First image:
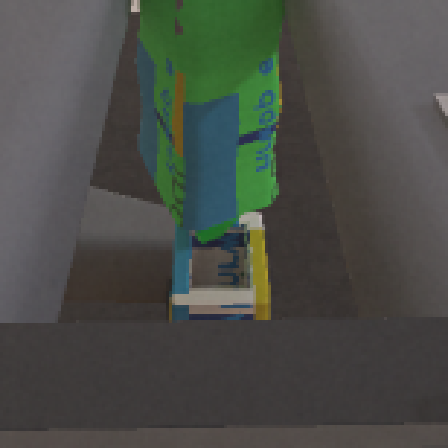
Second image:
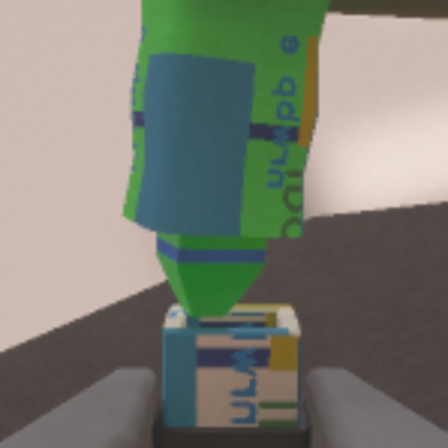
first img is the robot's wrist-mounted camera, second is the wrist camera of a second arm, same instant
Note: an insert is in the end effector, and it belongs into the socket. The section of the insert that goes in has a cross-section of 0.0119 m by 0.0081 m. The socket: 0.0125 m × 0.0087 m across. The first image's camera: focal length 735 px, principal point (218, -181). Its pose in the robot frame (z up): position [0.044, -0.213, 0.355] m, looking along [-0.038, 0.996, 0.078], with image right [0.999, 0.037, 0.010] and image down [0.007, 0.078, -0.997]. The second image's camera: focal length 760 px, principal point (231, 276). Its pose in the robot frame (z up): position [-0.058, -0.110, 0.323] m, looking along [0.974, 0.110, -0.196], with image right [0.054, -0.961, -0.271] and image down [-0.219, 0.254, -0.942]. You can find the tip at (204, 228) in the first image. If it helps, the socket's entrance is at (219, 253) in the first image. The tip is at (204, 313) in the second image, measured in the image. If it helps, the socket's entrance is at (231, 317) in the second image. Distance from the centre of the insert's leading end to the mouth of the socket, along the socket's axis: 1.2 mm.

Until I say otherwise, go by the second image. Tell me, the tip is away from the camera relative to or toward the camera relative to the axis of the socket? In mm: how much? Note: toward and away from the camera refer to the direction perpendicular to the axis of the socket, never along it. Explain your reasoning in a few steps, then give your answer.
The second image: tip at (204, 313), socket at (231, 317)
The first image: tip at (204, 228), socket at (219, 253)
Let g be the gap along the axis, d the offset away from the second image's camera, and s the offset to the right in the second image
s ≈ -3.6 mm
In the second image it looks 0.6 mm out along the axis: 0.96 g + 0.27 d + 0.01 s = 0.6
In the first image it looks -2.3 mm across the axis (right is positive): 1.0 d + 0.03 s = -2.3
Solving: g = 1.3 mm, d = -2.2 mm
Answer: Toward, 2.2 mm
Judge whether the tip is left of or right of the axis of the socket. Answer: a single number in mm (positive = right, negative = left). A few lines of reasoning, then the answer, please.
Tip at (204, 313), socket at (231, 317)
Gap along the axis ≈ 1.2 mm
Pushed straight in, it lands at (204, 322)
Its miss has a component of 27.3 px left
Scale that way ≈ 7.5 px/mm
Offset = 27.3 / 7.5 = 3.6 mm
Answer: -3.6
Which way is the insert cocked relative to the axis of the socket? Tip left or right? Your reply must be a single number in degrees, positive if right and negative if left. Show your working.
Tip at (204, 313)
30 mm back along its center line: (225, 79)
If it were straight, that would be at (202, 77)
The difference has a component of 23.5 px right
At about 8.12 px/mm, that's 23.5 / 8.12 = 2.9 mm
Its back end leans asin(2.9 / 30) = 6° that way, so its tip points left
Answer: -6
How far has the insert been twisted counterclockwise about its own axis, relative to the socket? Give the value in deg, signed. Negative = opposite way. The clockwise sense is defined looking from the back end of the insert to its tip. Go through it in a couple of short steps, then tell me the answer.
Across its tip, its midline runs from (187, 313) to (220, 313)
Matched to the socket, that would run from (186, 311) to (222, 315)
So it's rolled about 24° counterclockwise
Answer: 24
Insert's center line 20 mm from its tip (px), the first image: (205, 120)
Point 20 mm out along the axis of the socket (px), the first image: (219, 134)
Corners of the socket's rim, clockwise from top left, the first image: (191, 223), (245, 222), (250, 286), (189, 287)
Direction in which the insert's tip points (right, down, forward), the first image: [-0.01, 0.96, 0.29]
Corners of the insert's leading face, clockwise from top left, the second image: (182, 310), (215, 309), (225, 316), (191, 317)
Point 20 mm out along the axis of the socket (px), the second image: (231, 168)
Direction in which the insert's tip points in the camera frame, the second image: [-0.10, 0.97, 0.21]
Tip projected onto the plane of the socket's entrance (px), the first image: (204, 235)
